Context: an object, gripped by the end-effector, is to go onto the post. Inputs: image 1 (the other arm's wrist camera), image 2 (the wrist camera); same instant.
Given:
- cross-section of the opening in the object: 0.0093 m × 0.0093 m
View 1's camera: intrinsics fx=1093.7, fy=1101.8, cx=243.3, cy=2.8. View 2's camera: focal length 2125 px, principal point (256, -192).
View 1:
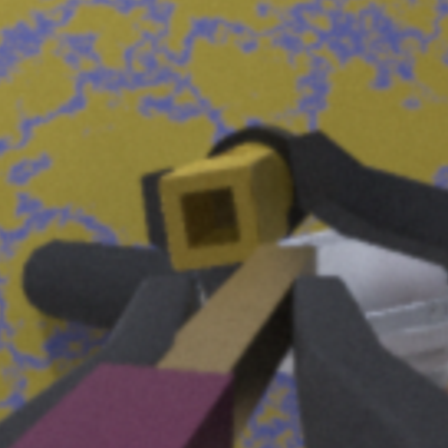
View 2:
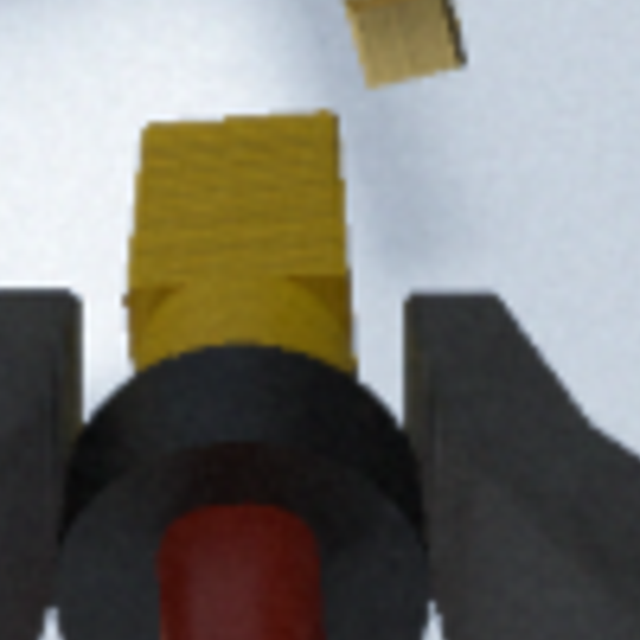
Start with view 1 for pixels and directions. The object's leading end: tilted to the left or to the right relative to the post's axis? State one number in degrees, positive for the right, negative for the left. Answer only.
0
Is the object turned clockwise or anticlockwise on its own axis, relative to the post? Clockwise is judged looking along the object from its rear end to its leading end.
clockwise
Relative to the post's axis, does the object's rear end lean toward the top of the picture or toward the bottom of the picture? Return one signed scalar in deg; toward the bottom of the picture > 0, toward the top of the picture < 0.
1
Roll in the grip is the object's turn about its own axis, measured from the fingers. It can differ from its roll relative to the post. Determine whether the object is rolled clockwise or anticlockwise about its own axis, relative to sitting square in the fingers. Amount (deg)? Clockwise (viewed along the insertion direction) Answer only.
anticlockwise, 5°
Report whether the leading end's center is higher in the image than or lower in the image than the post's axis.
higher
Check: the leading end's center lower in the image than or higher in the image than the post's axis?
higher
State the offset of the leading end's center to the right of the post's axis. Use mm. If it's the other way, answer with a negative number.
-15
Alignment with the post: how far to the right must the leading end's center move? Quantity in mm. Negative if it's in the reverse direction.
15
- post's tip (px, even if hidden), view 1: (290, 272)
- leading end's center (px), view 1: (210, 218)
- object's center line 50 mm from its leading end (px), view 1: (269, 177)
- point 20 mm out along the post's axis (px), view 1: (311, 244)
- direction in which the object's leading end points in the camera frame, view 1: [-0.22, -0.02, -0.98]
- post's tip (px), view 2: (406, 39)
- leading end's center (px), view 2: (246, 200)
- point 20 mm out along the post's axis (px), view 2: (425, 171)
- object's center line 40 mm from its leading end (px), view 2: (242, 544)
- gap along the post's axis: 9 mm
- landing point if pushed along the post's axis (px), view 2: (246, 143)
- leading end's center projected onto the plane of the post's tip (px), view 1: (196, 228)
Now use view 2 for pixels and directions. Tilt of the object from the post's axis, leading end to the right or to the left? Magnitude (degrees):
0°
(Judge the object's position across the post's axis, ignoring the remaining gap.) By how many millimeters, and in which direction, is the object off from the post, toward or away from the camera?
9 mm away from the camera
